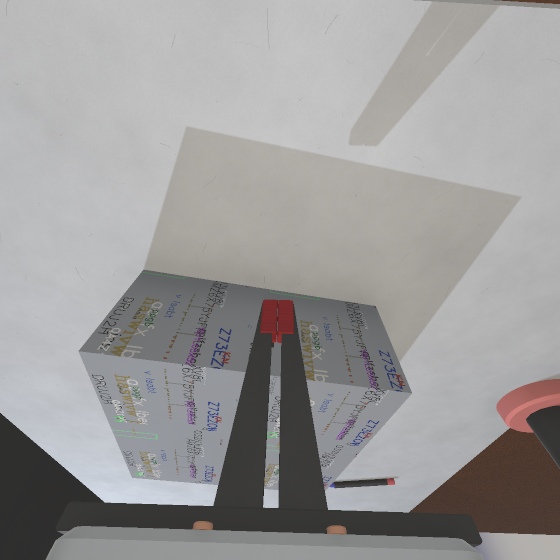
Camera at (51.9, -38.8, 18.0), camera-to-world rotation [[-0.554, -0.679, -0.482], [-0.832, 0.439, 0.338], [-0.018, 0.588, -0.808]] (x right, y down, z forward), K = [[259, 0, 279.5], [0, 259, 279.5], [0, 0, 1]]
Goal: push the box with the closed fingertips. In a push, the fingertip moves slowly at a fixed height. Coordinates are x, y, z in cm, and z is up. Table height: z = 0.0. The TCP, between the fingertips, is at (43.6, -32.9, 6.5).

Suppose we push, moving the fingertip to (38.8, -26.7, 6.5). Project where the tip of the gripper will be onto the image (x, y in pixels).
(245, 377)

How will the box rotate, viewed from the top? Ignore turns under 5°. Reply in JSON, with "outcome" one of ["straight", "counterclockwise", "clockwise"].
{"outcome": "straight"}

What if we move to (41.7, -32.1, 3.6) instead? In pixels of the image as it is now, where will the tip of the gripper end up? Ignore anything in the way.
(284, 299)

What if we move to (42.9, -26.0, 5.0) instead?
(206, 335)
